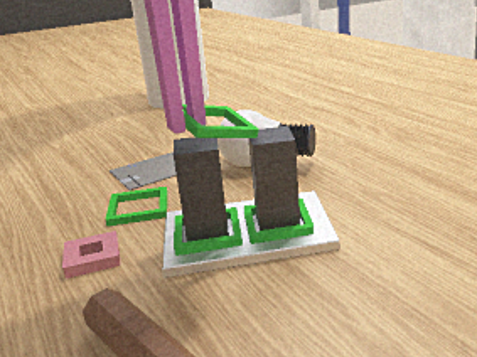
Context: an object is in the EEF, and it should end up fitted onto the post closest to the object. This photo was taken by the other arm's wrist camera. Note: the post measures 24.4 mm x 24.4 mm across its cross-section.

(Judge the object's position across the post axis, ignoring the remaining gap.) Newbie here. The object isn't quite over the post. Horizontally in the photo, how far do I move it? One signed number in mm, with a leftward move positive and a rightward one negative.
+10.6 mm

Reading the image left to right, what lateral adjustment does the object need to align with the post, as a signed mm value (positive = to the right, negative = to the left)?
-10.6 mm

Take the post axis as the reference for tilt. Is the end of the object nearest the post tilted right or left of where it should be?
left

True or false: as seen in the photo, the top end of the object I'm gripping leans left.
False

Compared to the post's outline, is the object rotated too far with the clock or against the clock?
against

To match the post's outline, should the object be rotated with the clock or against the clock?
with

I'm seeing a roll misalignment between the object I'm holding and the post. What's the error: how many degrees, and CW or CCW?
24° CCW
